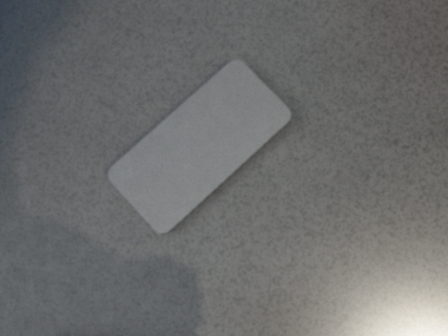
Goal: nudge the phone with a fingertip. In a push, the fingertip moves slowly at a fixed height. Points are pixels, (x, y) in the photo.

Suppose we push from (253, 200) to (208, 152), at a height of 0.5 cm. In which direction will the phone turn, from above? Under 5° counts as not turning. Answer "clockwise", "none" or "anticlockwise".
none
